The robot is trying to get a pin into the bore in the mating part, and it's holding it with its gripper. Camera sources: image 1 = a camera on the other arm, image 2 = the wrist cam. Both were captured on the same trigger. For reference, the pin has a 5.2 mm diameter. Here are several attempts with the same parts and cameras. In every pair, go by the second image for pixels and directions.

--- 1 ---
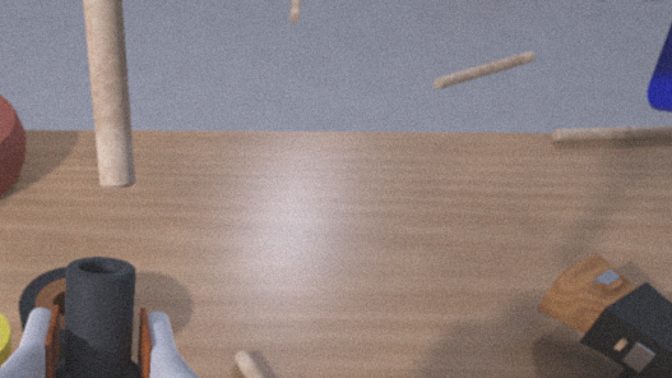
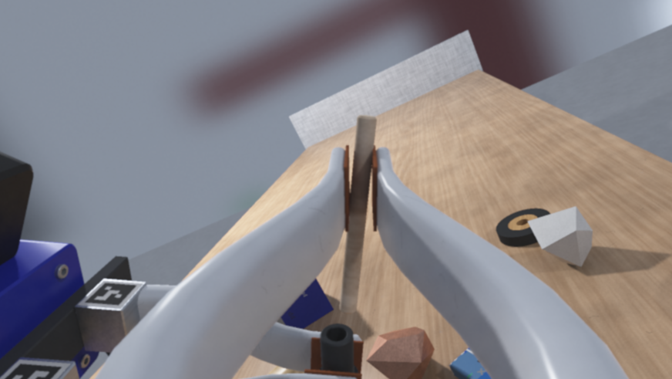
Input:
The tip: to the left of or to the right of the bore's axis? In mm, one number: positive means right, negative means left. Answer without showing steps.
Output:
3.6

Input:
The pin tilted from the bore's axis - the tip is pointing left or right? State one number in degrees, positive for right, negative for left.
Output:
-6

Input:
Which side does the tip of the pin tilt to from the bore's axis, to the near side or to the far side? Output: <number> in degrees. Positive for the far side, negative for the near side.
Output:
-7
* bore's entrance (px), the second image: (336, 333)
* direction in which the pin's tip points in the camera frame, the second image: [-0.10, 0.96, 0.28]

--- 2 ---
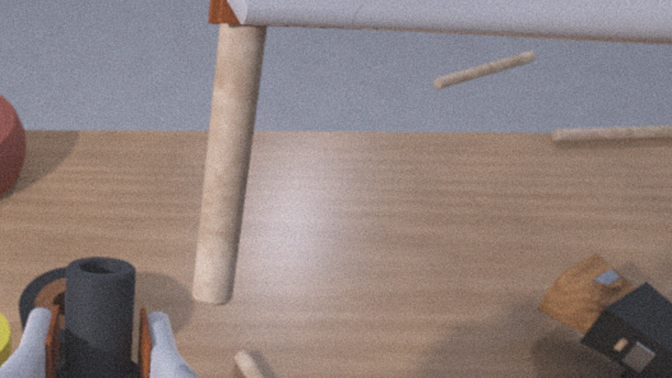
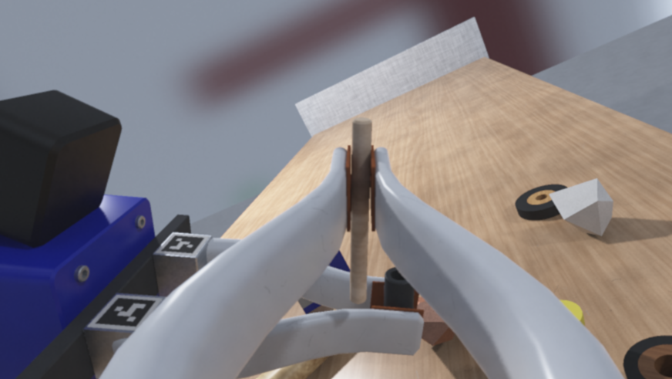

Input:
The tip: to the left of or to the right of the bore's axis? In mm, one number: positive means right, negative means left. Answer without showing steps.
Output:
-13.5

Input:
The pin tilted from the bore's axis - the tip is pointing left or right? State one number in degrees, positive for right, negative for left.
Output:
-2

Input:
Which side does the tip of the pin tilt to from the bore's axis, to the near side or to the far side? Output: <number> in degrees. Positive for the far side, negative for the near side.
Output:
1
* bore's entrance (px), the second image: (399, 274)
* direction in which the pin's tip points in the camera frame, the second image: [-0.02, 0.90, 0.43]

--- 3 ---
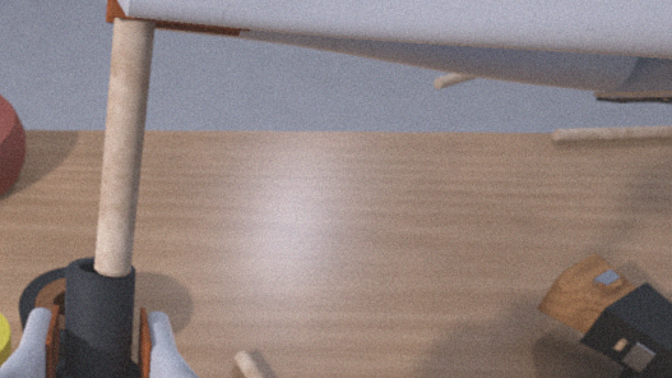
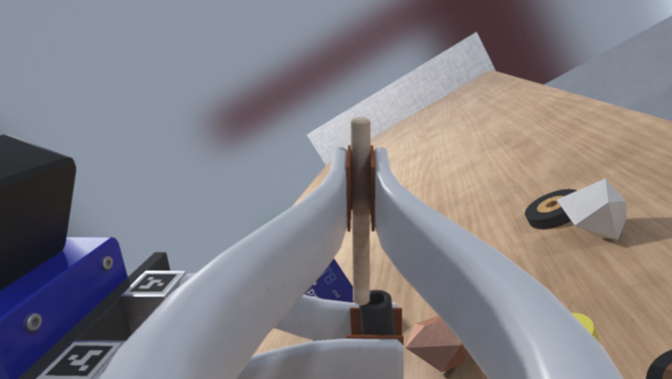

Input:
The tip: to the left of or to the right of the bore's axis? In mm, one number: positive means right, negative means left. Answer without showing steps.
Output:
-4.3

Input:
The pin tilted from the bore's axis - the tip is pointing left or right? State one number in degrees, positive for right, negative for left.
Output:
-5

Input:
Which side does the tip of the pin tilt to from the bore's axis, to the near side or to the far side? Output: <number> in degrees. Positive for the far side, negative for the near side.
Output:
4
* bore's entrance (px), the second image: (374, 298)
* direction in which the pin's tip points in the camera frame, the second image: [0.00, 0.91, 0.41]

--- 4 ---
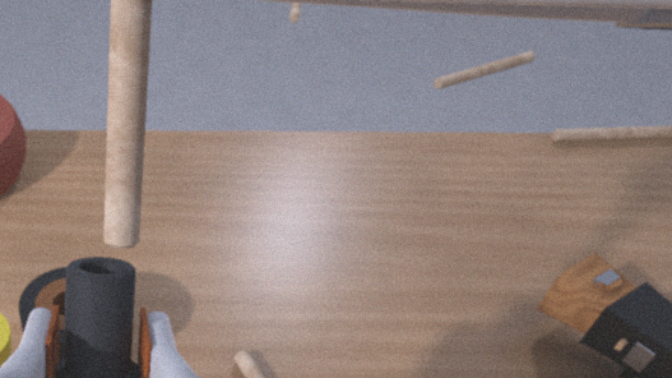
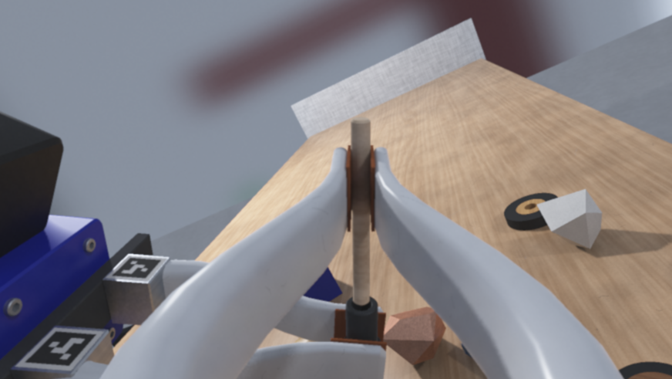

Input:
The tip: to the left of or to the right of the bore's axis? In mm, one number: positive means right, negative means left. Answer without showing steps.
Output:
-0.1

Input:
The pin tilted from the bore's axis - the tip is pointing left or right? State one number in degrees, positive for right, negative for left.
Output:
0

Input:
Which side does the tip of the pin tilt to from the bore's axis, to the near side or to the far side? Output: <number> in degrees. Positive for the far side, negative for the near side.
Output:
0
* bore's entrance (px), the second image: (361, 303)
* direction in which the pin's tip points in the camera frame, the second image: [0.00, 0.91, 0.41]

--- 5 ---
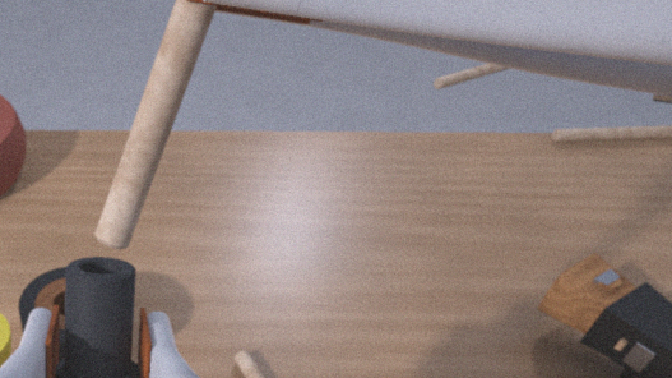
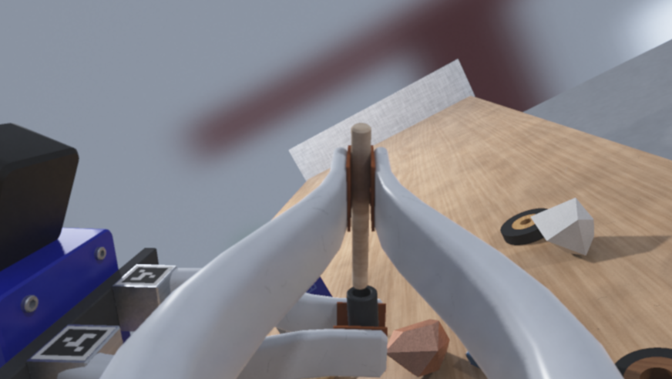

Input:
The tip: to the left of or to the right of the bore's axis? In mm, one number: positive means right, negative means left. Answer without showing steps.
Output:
-0.5

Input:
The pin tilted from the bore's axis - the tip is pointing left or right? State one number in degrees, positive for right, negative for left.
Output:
-3

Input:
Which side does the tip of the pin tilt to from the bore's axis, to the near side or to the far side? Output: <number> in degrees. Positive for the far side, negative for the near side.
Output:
18
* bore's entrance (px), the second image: (361, 291)
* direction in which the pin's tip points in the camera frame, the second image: [-0.01, 0.81, 0.59]
